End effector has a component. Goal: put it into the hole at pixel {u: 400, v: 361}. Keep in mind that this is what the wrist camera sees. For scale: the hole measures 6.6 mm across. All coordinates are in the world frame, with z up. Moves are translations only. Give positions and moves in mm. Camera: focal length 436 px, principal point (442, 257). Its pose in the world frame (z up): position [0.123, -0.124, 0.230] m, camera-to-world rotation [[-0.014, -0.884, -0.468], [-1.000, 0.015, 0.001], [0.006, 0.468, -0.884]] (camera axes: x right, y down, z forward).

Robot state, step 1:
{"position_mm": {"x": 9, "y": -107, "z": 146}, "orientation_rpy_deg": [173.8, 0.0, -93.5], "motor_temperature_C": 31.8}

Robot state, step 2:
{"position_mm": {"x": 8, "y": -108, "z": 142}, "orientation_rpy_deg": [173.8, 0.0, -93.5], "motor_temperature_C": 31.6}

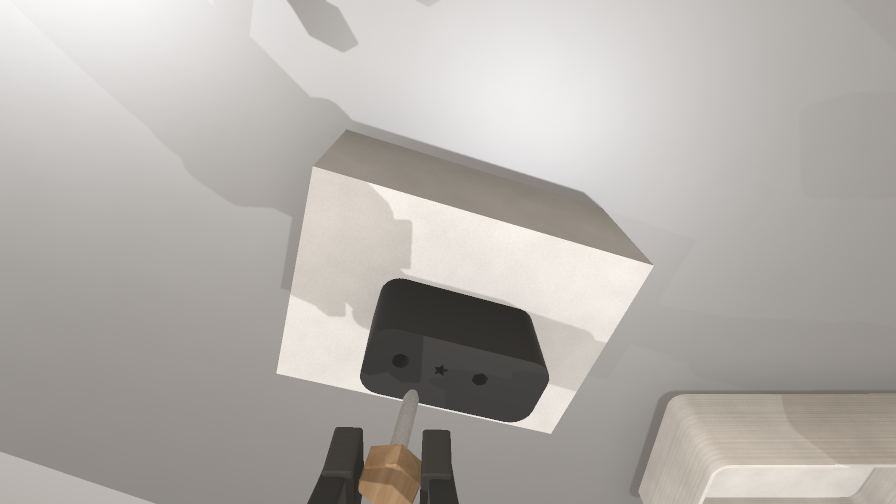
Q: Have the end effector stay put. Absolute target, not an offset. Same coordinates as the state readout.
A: {"x": 8, "y": -108, "z": 142}
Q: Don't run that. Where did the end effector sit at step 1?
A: {"x": 9, "y": -107, "z": 146}
